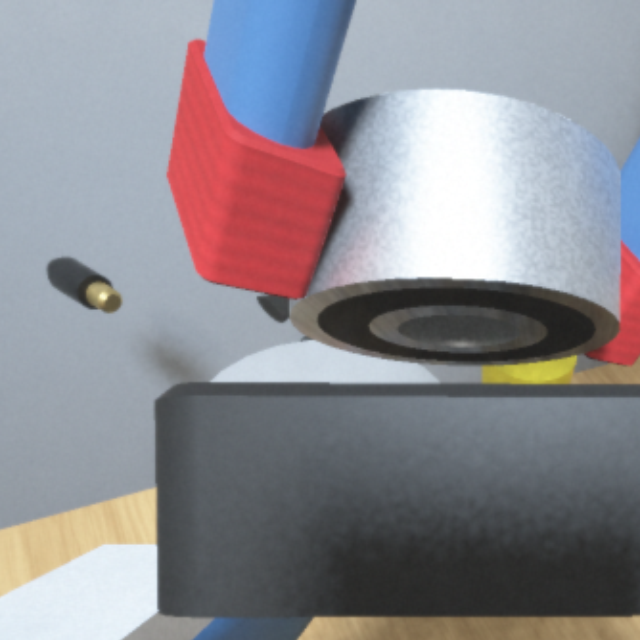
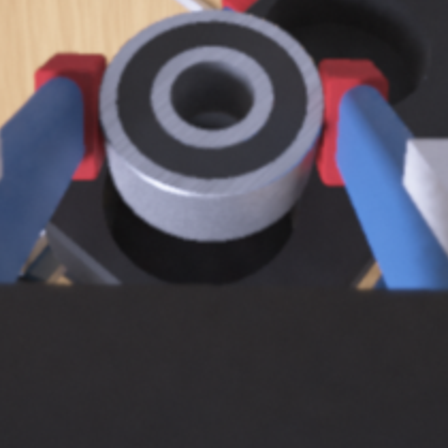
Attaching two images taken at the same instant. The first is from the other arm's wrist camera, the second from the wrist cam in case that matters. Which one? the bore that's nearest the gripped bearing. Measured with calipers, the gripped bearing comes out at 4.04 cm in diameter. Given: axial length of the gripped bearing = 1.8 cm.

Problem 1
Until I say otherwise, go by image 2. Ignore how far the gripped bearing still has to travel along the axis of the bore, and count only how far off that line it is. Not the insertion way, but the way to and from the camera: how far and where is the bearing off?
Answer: 4.2 mm too far from the camera
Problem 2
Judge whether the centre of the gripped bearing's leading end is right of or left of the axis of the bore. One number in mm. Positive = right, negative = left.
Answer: 1.9
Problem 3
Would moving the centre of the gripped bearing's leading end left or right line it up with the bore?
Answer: Left
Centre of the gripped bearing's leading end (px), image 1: (459, 332)
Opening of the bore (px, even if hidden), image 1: (466, 421)
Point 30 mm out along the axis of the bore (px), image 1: (466, 169)
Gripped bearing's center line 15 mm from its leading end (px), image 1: (459, 212)
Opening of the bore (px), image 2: (202, 191)
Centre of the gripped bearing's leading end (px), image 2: (212, 145)
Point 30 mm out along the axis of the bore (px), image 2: (201, 114)
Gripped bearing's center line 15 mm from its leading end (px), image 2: (212, 103)
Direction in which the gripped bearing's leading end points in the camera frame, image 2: [-0.05, 0.56, 0.83]
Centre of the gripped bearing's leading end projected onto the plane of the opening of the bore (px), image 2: (211, 173)
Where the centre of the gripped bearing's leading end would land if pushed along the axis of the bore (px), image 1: (459, 426)
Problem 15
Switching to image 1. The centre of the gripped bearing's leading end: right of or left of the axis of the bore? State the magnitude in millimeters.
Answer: Left, 0.9 mm
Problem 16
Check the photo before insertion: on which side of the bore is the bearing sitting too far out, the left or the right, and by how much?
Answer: The left, 0.9 mm
